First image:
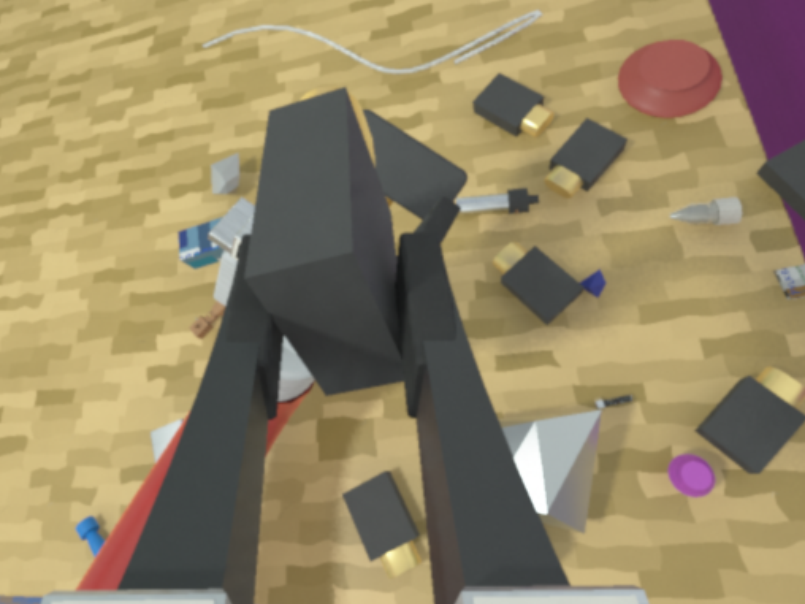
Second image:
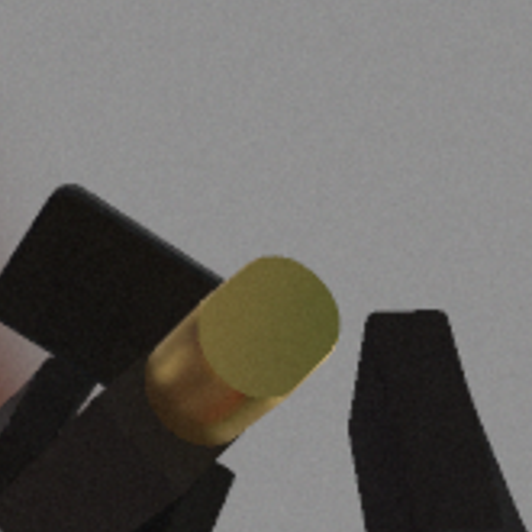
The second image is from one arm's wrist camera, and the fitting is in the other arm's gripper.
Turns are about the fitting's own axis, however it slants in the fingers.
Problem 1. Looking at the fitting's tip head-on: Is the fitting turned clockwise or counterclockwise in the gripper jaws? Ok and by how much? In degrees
18.1 degrees clockwise

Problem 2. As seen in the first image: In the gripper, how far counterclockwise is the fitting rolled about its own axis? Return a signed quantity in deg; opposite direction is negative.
18.1

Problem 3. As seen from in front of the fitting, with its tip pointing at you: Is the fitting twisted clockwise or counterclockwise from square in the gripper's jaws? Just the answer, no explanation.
Clockwise
